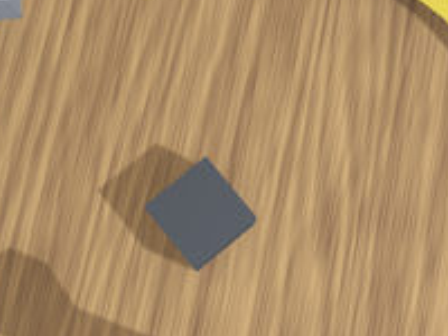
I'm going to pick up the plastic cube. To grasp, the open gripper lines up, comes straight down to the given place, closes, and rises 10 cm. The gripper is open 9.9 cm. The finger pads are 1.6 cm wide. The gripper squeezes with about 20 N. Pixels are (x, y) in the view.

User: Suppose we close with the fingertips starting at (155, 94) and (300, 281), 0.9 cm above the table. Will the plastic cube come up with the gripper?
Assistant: Yes
